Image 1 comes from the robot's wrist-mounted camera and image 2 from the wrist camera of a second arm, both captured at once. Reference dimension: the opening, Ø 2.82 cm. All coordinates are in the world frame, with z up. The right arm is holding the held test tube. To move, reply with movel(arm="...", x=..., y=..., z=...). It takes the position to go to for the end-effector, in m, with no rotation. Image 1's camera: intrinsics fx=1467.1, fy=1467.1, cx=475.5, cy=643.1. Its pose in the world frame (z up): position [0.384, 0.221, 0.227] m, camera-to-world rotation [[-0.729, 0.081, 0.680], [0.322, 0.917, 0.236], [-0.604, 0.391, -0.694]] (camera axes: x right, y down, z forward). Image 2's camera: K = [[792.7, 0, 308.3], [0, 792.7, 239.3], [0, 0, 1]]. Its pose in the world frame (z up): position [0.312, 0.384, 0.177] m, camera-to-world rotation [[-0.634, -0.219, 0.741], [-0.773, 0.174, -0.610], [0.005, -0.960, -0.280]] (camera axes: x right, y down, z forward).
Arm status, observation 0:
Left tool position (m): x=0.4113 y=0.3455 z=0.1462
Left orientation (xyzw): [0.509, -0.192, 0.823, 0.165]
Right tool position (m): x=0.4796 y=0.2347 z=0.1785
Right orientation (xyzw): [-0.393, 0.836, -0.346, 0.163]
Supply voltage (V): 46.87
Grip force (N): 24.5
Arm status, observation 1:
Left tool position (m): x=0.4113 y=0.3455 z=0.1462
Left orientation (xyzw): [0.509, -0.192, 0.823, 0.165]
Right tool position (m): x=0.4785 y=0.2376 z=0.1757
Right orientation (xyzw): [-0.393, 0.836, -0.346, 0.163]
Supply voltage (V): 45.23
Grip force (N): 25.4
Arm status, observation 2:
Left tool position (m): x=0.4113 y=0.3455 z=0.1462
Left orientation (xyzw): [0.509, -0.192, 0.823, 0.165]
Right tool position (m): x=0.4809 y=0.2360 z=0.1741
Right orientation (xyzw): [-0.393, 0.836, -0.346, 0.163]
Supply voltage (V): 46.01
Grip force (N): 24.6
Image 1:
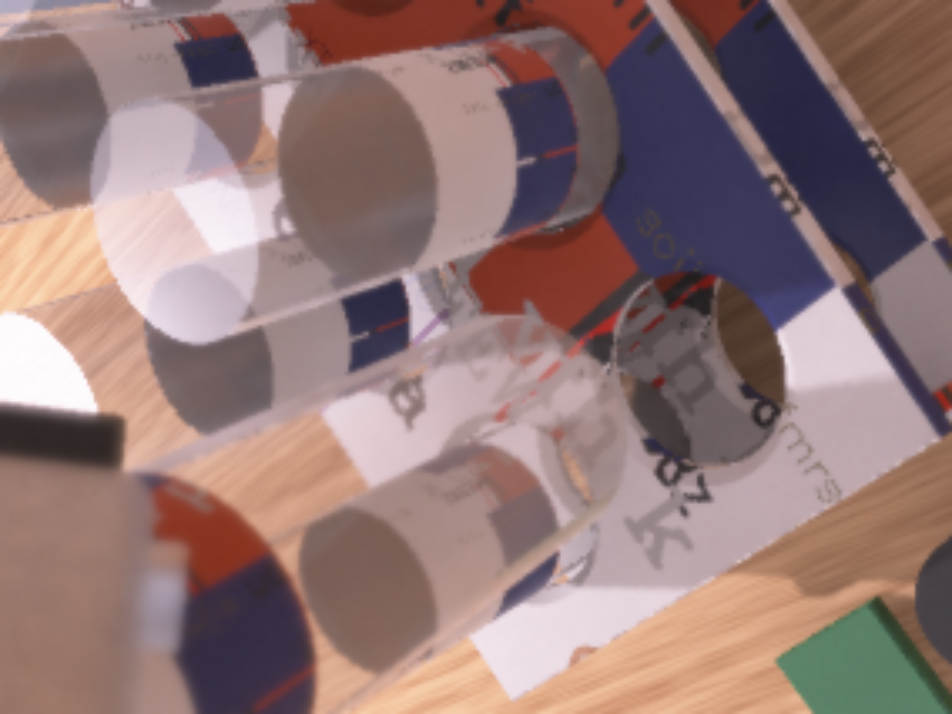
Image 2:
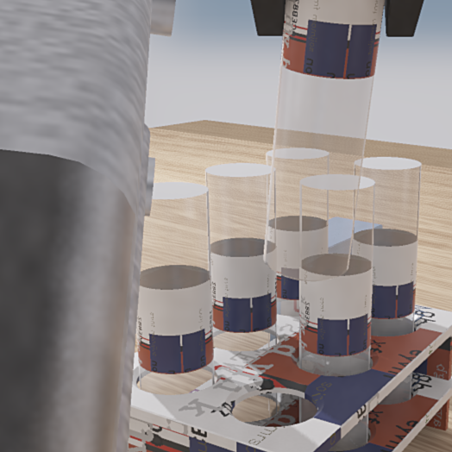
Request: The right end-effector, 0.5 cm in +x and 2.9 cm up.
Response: movel(arm="right", x=0.4859, y=0.2360, z=0.2031)
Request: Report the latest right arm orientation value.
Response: [-0.393, 0.836, -0.346, 0.163]
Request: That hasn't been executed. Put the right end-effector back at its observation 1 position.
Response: movel(arm="right", x=0.4785, y=0.2376, z=0.1757)
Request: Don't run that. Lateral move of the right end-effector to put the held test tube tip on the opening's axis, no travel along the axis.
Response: movel(arm="right", x=0.4902, y=0.2413, z=0.1741)
